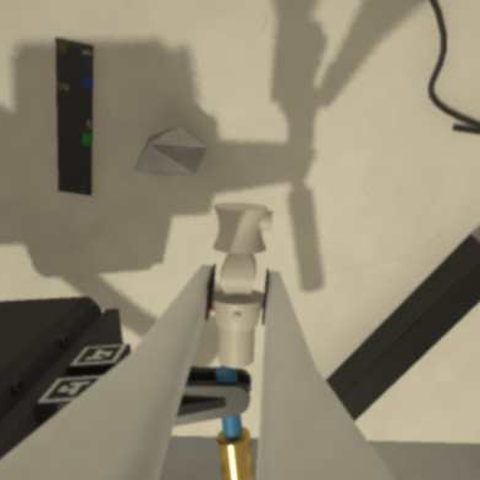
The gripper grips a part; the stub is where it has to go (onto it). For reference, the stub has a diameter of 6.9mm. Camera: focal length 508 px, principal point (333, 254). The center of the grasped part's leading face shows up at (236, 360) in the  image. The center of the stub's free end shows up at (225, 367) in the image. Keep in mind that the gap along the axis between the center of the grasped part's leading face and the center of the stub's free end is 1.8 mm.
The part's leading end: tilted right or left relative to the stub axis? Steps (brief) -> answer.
Leading end at (236, 360)
50 mm back along its center line: (240, 219)
If it were straight, that would be at (221, 219)
The difference has a component of 19.3 px right
At about 3.13 px/mm, that's 19.3 / 3.13 = 6.2 mm
Its rear end leans asin(6.2 / 50) = 7° that way, so its leading end points left
Answer: Left
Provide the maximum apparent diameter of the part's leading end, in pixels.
35
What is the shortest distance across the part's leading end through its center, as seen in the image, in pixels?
15
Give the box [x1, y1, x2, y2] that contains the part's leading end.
[218, 353, 253, 368]
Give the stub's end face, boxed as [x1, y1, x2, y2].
[218, 364, 232, 370]
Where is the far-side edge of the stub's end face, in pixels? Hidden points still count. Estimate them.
(225, 364)
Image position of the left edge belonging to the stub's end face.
(218, 368)
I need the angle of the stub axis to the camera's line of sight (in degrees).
64
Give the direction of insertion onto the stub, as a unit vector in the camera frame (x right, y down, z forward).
[0.05, 0.97, 0.25]
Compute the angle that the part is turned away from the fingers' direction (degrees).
98
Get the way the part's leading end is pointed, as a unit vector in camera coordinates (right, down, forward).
[-0.07, 0.97, 0.23]
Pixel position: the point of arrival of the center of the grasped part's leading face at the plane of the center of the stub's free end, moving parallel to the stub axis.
(236, 365)
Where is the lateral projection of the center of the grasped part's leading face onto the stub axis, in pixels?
(225, 362)
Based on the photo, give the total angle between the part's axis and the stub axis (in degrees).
7
